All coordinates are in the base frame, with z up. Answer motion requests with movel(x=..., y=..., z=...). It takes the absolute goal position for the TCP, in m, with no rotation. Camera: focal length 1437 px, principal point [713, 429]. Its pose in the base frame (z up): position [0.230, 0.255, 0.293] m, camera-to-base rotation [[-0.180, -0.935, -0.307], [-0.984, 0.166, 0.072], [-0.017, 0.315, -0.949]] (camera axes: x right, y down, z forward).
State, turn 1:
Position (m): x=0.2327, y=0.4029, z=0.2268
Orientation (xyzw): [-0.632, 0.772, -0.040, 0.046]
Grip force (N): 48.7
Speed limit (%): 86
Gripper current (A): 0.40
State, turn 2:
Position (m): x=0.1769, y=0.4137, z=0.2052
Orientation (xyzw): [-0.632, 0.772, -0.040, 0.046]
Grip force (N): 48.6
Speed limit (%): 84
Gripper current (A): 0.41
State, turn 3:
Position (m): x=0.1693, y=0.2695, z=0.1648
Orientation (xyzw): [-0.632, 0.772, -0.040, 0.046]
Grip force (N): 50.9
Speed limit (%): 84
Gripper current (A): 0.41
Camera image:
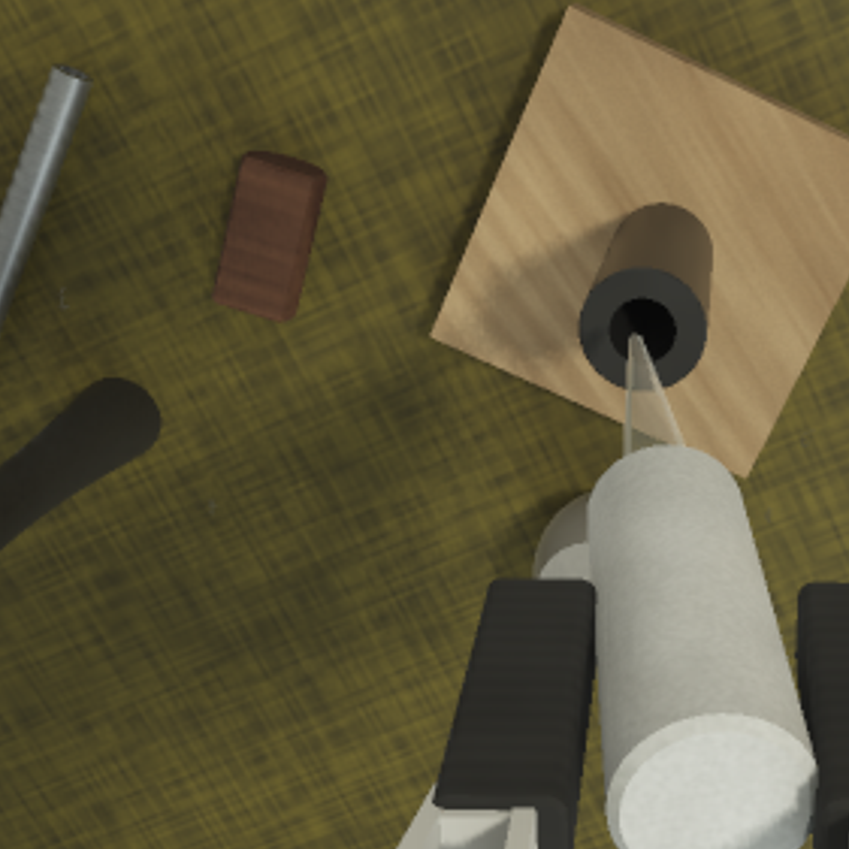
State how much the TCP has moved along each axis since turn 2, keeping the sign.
x=-0.0076, y=-0.1442, z=-0.0404

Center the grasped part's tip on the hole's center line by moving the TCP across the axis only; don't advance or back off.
movel(x=0.1667, y=0.2700, z=0.1648)
